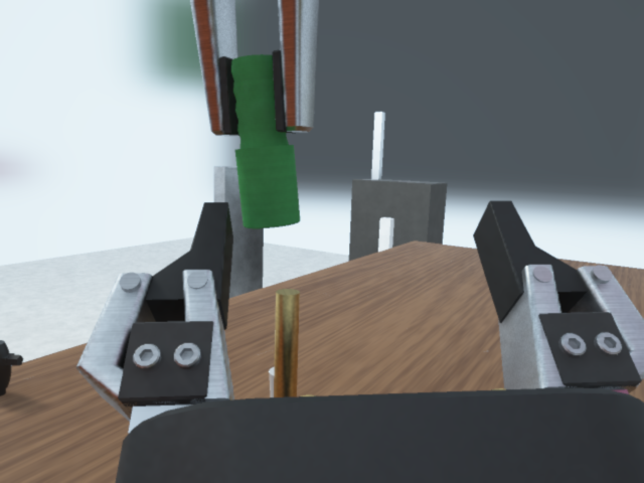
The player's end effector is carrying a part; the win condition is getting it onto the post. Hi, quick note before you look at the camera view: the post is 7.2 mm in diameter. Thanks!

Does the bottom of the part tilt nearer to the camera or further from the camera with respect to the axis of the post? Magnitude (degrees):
0.5 deg further

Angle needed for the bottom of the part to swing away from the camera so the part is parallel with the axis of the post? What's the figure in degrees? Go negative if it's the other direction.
-0.5

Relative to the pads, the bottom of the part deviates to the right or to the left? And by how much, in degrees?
2.2 deg right

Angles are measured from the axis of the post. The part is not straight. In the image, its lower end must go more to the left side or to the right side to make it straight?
left

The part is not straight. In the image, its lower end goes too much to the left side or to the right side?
right

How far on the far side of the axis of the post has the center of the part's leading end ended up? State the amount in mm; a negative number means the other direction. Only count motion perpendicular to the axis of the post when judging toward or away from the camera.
7.8
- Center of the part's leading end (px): (272, 224)
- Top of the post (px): (287, 291)
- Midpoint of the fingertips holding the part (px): (262, 133)
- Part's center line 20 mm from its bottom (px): (265, 158)
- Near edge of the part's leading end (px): (271, 228)
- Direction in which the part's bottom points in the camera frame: [0.08, 0.98, 0.18]
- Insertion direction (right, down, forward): [-0.04, 0.99, 0.16]
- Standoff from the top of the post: 19.3 mm
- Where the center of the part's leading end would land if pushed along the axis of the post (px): (271, 285)
